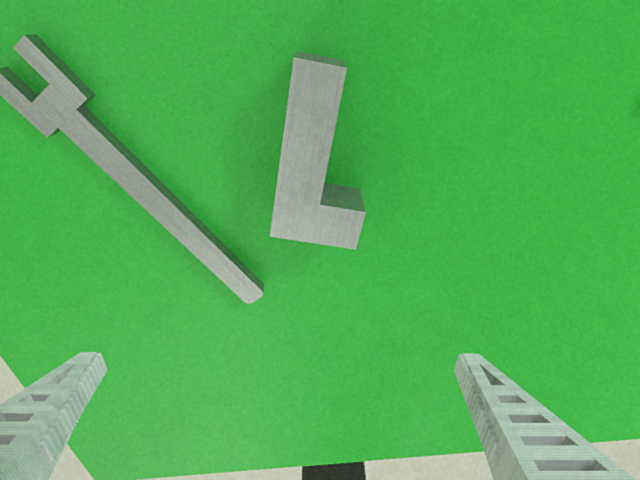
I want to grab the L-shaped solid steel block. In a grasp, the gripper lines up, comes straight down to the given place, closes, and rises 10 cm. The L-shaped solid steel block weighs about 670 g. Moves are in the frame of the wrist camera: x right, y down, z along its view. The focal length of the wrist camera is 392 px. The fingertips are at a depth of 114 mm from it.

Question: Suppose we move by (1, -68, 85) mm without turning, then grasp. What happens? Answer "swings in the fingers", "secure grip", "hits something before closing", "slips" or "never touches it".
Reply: secure grip
